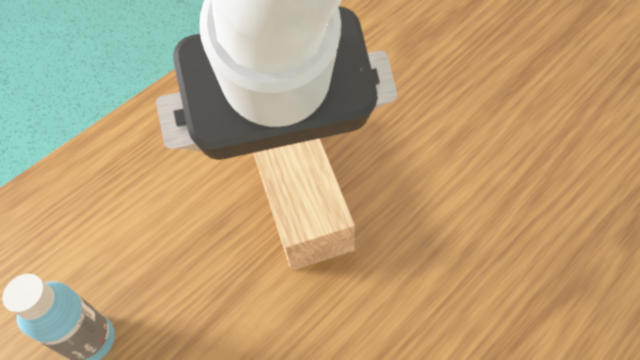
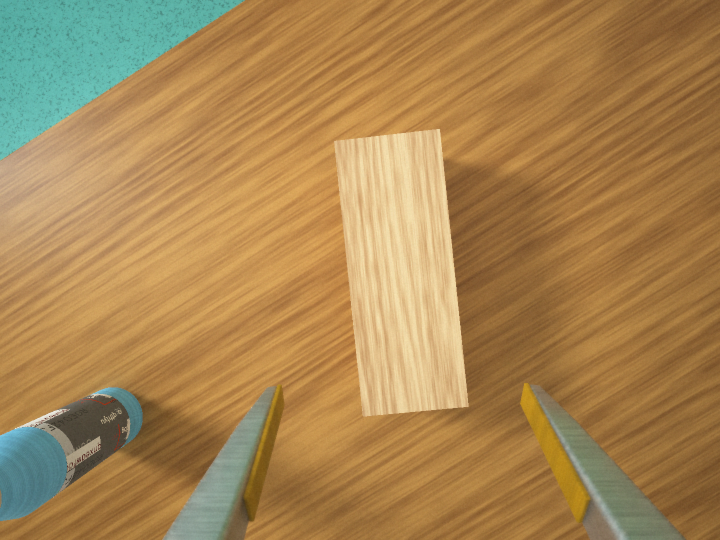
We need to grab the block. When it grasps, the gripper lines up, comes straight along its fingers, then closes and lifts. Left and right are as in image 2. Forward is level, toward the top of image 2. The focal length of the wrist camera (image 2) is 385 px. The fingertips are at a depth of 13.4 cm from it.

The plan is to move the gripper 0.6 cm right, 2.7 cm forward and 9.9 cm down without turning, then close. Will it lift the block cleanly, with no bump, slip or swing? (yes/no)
yes
